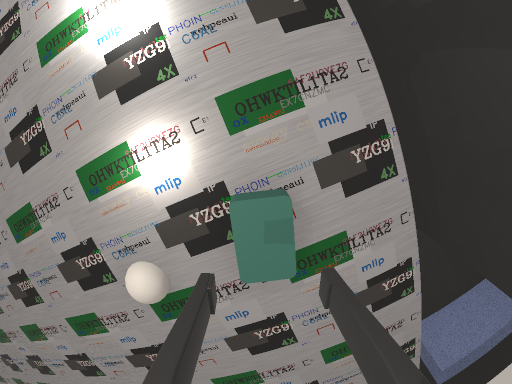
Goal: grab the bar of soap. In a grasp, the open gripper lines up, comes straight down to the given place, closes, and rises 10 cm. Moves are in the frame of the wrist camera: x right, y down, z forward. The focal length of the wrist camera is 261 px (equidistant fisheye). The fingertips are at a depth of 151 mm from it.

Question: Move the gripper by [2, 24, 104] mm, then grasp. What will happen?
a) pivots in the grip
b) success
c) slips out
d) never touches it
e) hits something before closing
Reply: b

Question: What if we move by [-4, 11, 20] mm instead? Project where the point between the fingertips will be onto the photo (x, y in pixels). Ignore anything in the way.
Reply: [261, 289]

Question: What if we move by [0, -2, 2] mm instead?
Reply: [268, 281]

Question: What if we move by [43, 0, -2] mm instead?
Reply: [337, 283]

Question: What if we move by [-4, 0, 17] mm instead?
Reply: [261, 276]

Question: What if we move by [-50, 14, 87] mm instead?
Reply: [211, 266]

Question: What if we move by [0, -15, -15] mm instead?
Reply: [270, 268]

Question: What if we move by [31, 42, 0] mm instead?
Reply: [313, 340]

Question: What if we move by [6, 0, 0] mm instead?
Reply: [278, 285]
